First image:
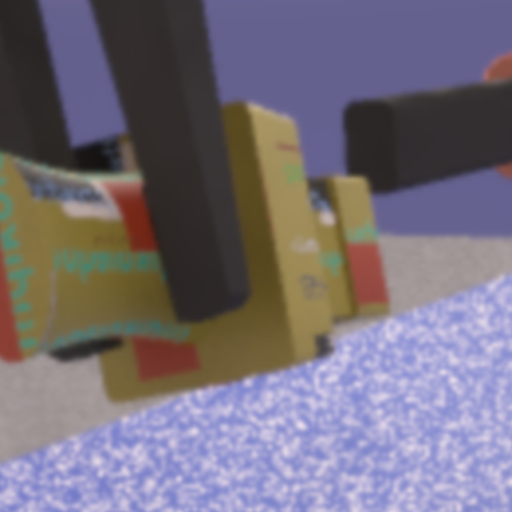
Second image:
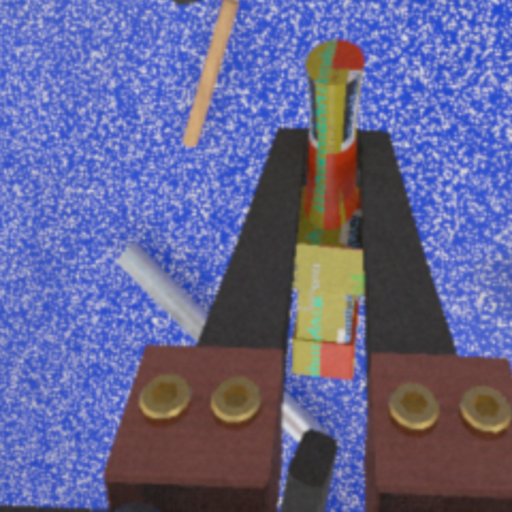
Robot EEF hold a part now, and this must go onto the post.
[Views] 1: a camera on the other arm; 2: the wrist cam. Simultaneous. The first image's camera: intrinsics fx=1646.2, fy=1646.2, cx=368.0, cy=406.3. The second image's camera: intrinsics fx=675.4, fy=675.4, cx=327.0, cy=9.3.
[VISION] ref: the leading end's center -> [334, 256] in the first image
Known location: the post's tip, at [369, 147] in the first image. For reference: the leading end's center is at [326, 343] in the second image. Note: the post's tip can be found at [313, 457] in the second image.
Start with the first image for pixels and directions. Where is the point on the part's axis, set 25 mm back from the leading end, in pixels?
[244, 256]
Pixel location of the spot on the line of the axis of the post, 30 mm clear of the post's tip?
[253, 170]
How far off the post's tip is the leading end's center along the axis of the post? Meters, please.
0.0184 m
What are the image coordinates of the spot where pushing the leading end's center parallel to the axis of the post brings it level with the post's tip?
[400, 236]
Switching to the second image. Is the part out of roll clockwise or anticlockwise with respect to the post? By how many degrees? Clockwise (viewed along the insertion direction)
13° anticlockwise
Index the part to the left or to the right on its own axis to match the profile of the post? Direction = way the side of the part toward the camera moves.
Left
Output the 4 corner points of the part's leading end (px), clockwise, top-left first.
[303, 309], [358, 314], [353, 381], [291, 374]
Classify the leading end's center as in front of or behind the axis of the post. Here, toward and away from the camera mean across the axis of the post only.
Behind
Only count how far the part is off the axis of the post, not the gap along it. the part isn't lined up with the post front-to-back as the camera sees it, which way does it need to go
forward, toward the camera
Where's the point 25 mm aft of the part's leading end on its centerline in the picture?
[329, 257]
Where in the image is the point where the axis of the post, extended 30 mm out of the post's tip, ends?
[336, 344]
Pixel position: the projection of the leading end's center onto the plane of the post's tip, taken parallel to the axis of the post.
[314, 406]
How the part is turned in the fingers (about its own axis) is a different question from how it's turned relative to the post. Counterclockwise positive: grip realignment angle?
+5°
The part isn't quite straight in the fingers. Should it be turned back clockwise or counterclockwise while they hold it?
It should be turned back counterclockwise, 5 degrees.
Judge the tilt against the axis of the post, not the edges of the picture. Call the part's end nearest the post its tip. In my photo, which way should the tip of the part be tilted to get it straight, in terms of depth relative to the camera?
Toward the camera
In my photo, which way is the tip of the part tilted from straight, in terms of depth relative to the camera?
Away from the camera
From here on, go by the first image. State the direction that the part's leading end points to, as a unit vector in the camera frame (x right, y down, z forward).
[0.42, -0.08, 0.90]
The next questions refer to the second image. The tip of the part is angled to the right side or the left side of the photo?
It is angled to the right side.
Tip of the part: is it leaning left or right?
Right.
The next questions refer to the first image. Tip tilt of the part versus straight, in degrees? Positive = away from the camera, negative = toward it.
+7°
